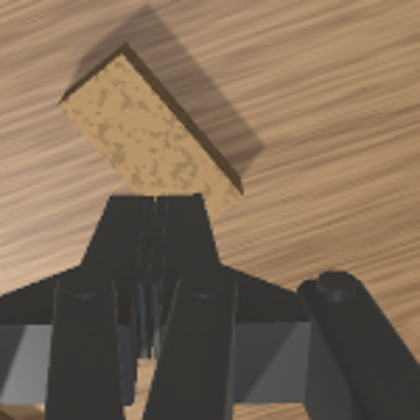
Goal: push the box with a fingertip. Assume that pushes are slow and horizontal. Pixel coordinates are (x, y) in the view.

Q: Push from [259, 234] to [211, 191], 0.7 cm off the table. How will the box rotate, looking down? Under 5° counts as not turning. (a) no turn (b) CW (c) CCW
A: a
